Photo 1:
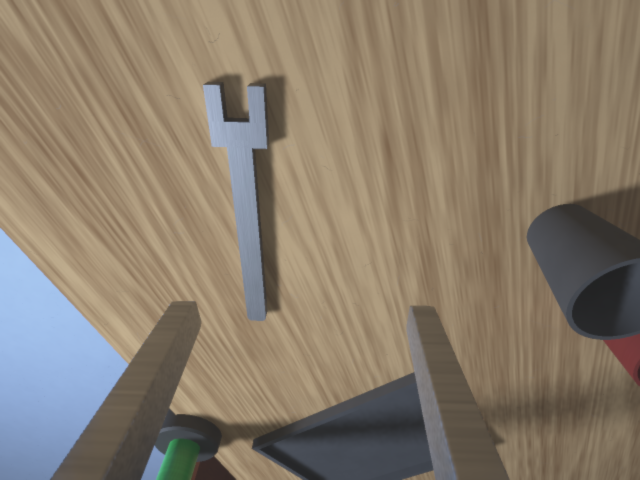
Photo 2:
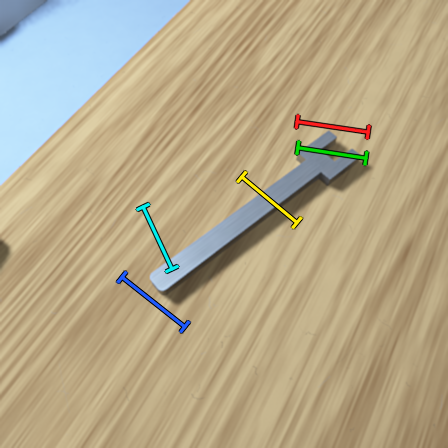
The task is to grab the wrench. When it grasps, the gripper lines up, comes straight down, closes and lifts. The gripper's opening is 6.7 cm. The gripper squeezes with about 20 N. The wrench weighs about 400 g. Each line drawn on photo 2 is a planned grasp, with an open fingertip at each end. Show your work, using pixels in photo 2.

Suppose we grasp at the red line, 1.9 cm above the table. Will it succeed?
Open fingertips: (297, 121) and (368, 132)
Way in: clear.
Between the pads: nothing. They close 0.8 cm short of it.
Answer: No.
